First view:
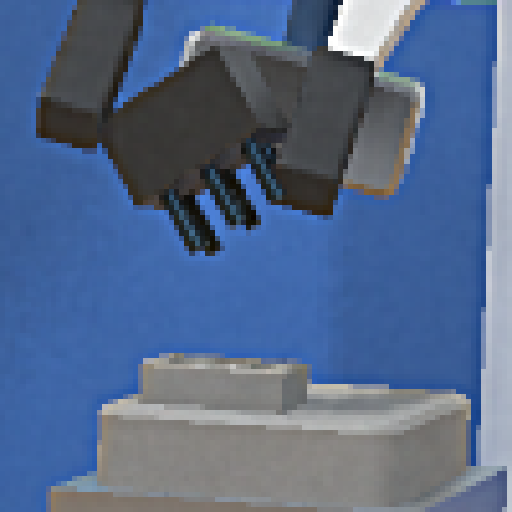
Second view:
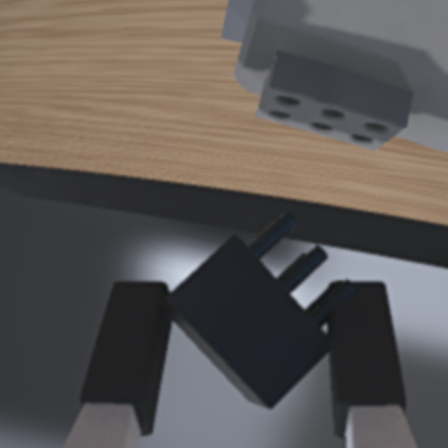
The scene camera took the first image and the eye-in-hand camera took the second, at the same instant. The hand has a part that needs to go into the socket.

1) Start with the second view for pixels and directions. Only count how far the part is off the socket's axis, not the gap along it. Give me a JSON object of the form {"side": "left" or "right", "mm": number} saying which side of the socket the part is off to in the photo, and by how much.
{"side": "right", "mm": 3.2}

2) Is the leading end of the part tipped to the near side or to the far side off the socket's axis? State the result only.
far side

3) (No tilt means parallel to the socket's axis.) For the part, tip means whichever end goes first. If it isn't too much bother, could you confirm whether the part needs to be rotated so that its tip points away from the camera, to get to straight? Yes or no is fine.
No
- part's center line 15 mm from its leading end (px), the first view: (203, 147)
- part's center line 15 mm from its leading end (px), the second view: (256, 310)
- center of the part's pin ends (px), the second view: (315, 255)

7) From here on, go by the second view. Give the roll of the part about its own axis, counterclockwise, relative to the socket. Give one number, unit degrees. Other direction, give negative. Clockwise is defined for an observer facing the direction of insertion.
-2

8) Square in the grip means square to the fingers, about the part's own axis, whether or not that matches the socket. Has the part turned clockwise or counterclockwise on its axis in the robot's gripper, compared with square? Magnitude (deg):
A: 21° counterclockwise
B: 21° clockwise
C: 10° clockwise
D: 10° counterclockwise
B
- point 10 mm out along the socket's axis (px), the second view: (315, 173)
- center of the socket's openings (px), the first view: (225, 362)
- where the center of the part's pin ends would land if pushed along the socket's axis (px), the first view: (241, 366)
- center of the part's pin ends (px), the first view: (246, 225)
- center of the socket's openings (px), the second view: (327, 121)
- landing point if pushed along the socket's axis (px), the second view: (341, 137)
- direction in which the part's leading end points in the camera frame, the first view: [0.48, 0.87, -0.10]
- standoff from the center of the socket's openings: 23.3 mm

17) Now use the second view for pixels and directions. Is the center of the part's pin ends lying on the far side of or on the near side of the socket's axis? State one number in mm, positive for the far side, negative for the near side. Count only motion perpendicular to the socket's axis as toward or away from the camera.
6.7
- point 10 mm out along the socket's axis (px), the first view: (227, 302)
